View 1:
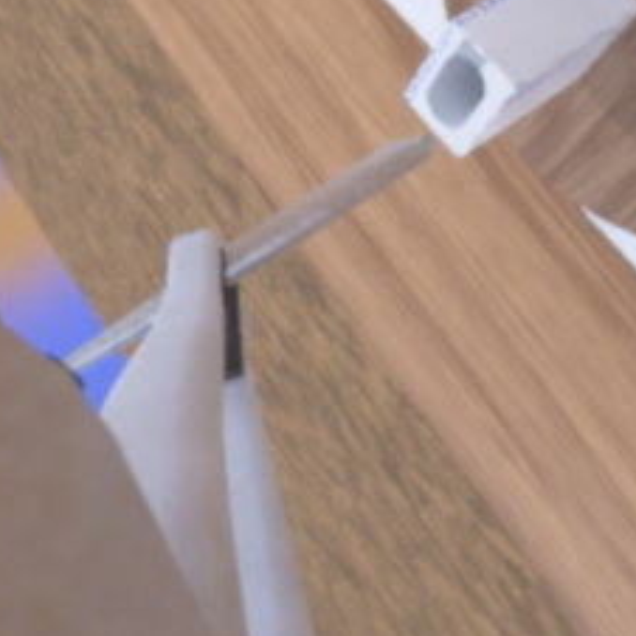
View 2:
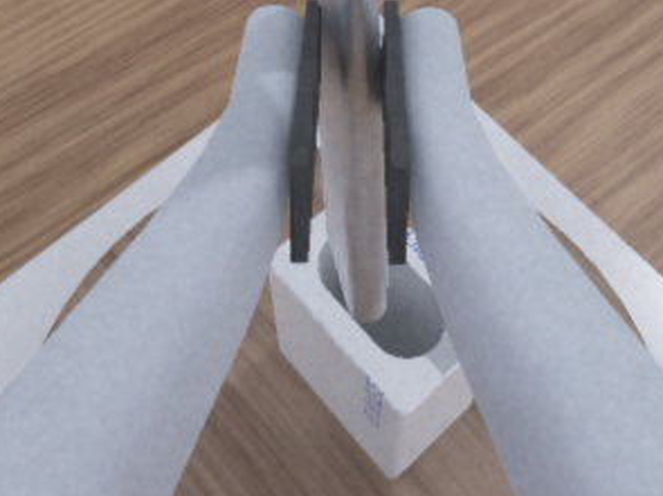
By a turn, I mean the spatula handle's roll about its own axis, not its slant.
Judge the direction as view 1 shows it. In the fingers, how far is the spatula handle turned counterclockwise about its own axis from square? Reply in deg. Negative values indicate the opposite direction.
16.3

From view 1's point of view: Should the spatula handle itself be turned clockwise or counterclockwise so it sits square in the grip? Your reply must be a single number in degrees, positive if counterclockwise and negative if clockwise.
-16.3
